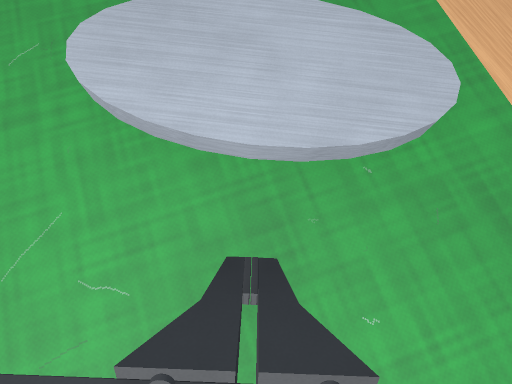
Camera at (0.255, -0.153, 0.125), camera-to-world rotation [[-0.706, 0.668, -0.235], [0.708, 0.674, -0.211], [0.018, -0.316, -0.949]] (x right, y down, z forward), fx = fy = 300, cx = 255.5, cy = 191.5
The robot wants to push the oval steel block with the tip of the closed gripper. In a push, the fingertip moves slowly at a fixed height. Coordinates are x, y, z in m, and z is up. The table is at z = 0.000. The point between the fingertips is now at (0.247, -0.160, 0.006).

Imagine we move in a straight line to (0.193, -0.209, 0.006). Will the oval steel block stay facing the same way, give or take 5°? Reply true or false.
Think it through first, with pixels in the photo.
The push goes from (251, 261) to (260, 100).
In the photo, it goes mostly up.
The center of mass is at (260, 71).
The push's line passes through the center of mass.
Pushing up, through the center of mass, slides it with almost no turn.
Answer: true

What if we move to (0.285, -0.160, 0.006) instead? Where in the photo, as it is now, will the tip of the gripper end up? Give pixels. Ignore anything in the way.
(175, 338)

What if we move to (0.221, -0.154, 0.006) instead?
(309, 224)
